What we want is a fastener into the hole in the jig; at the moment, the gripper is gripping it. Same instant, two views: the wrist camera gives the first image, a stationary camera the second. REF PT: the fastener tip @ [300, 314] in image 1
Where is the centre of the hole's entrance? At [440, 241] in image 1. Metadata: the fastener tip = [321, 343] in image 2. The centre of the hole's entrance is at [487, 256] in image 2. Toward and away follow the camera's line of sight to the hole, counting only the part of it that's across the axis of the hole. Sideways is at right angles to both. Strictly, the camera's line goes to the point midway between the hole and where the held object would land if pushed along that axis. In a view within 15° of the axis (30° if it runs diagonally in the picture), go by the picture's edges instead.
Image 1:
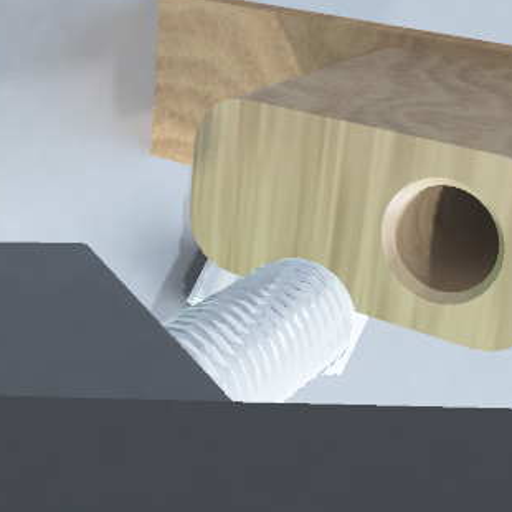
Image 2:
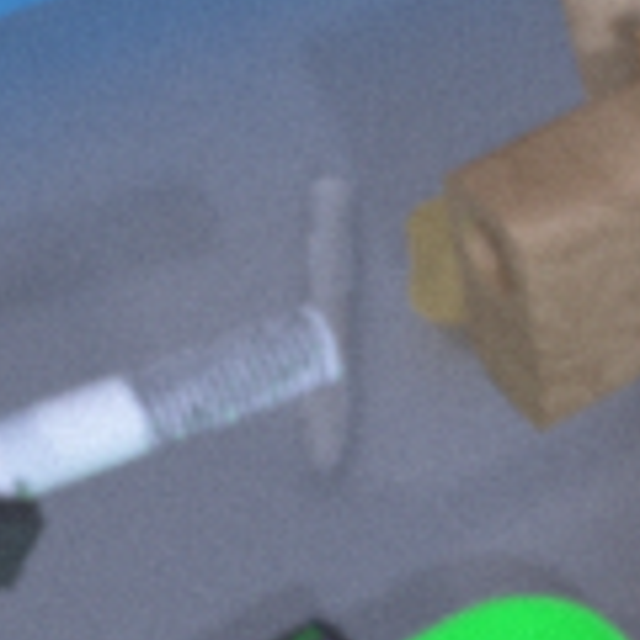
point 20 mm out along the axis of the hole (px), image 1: [370, 278]
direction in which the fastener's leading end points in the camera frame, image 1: [0.61, -0.28, 0.74]
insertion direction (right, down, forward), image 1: [0.70, -0.30, 0.64]
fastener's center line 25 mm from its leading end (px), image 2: [200, 388]
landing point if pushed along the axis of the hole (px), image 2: [487, 256]
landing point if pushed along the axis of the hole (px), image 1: [440, 241]
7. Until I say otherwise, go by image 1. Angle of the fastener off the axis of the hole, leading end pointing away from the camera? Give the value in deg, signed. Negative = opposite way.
7.7
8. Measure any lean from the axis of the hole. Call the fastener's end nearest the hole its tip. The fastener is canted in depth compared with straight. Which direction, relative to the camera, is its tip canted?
Away from the camera
